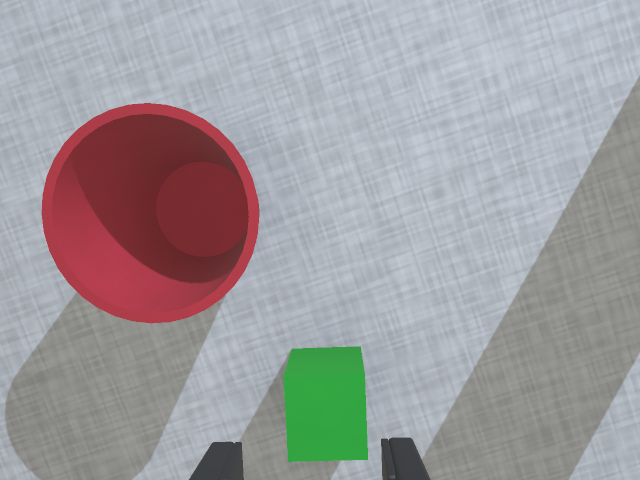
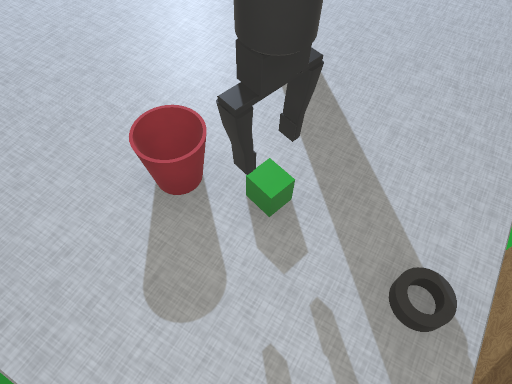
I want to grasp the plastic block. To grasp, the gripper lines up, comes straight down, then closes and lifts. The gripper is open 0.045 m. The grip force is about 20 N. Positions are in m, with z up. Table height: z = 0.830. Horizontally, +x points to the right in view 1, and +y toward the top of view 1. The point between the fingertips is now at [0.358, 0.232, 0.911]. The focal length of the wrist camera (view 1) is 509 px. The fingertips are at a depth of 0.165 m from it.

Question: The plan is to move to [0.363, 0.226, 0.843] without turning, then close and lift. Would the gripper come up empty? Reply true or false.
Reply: false
